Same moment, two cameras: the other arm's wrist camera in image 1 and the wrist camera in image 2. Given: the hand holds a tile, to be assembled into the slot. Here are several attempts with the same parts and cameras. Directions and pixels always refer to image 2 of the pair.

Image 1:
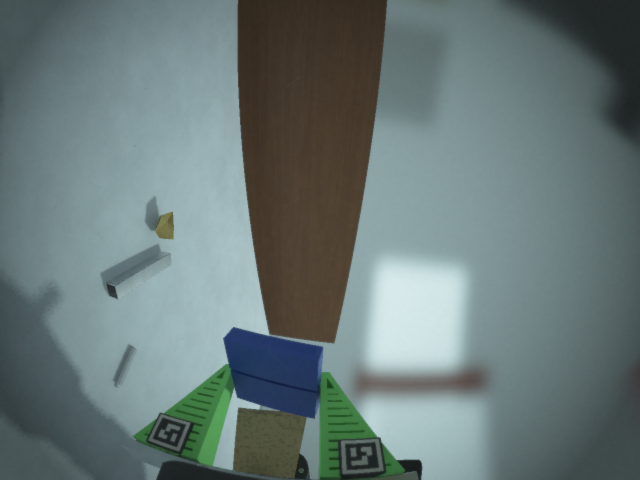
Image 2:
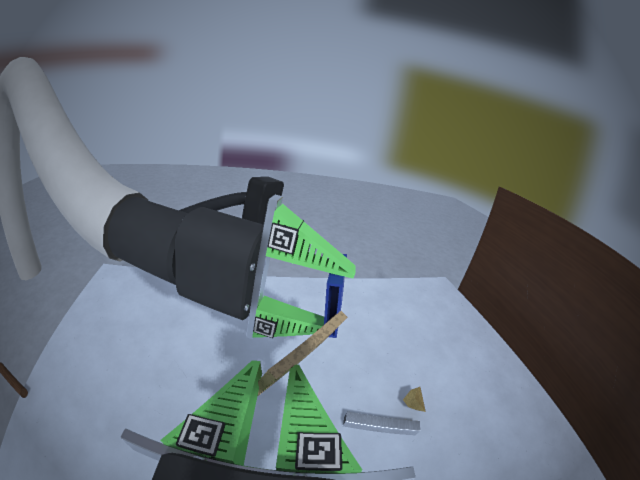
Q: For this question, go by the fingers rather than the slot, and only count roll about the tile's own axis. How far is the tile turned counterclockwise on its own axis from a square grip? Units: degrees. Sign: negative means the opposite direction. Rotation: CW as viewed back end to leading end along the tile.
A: -27
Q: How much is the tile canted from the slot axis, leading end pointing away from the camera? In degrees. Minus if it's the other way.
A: -4
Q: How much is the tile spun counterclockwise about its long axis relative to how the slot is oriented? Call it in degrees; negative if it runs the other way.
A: -28
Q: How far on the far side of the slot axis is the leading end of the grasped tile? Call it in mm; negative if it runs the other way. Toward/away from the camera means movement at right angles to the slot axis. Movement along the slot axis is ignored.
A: +3.7
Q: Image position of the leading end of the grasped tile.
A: (329, 329)
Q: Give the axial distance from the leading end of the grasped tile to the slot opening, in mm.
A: 12.8 mm

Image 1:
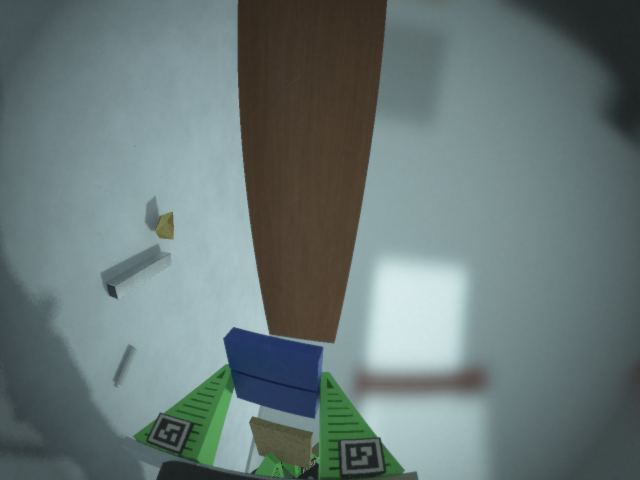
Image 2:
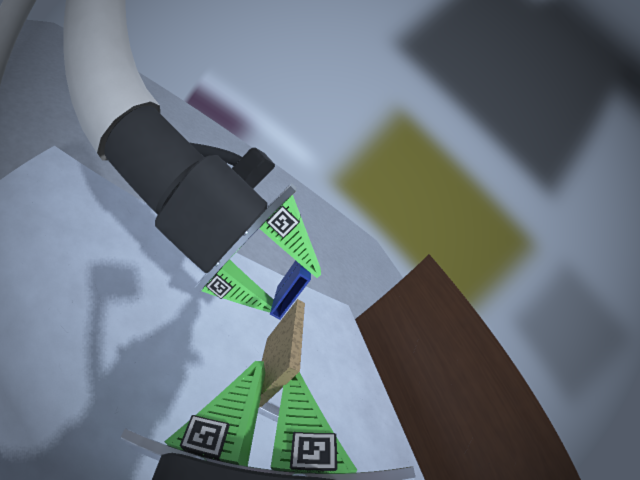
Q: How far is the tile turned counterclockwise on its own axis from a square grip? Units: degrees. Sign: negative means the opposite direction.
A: -31
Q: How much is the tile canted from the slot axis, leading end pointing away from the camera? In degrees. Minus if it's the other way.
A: 0
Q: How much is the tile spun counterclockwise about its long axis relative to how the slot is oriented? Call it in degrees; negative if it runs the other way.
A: 0
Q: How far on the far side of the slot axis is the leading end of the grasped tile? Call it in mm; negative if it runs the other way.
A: 0.0
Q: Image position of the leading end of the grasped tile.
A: (284, 321)
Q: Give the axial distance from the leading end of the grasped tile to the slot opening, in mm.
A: 29.4 mm

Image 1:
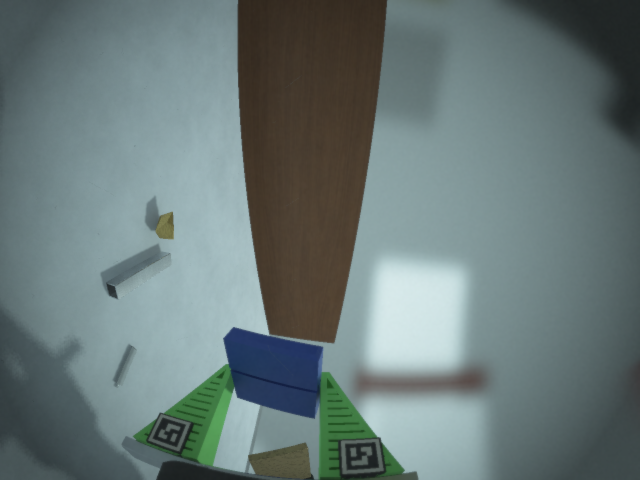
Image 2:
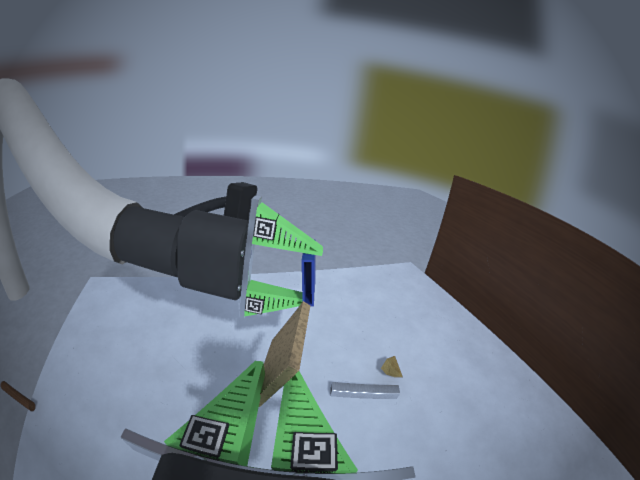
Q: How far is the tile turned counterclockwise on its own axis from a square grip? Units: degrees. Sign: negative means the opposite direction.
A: -32
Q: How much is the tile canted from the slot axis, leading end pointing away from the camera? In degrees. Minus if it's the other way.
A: +4
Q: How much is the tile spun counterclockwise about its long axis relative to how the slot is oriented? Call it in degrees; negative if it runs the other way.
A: -34
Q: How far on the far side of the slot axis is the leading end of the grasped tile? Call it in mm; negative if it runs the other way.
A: +1.3
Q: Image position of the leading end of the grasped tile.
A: (290, 323)
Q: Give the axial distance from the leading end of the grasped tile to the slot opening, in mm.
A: 51.6 mm

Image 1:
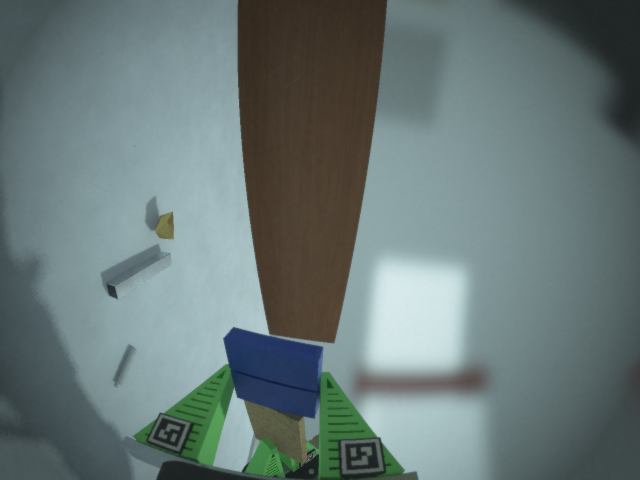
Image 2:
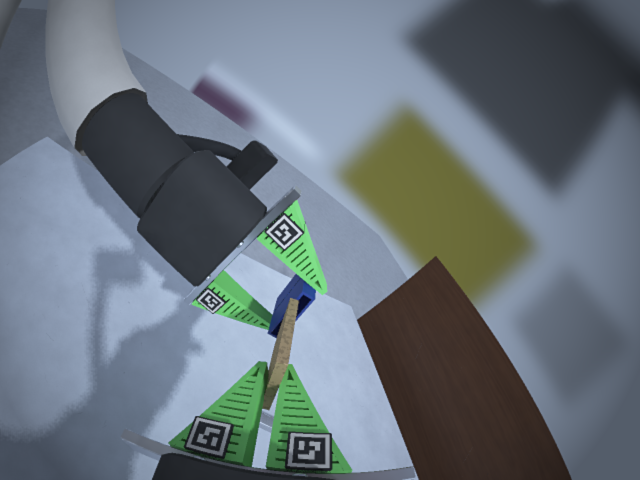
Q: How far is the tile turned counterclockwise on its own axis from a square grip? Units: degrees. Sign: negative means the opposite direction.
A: -16
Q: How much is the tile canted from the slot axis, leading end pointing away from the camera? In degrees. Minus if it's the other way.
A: +4
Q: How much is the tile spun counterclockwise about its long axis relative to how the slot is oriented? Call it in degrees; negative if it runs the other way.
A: +17
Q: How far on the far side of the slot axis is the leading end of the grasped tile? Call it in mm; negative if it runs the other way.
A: +3.6
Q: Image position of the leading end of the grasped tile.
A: (286, 323)
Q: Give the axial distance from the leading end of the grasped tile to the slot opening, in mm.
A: 2.5 mm
